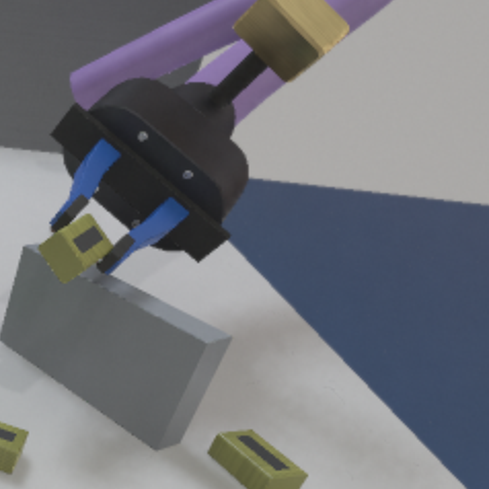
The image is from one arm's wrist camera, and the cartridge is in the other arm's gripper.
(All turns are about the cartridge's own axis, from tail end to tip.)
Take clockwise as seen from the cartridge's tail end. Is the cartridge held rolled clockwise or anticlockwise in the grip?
anticlockwise

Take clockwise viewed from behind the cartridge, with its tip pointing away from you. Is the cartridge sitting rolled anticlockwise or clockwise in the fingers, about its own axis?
anticlockwise

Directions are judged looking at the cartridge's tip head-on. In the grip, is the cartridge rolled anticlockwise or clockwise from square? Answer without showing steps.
clockwise

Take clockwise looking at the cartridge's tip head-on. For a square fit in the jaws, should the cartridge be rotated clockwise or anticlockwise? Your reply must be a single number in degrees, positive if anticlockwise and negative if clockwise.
+10.1
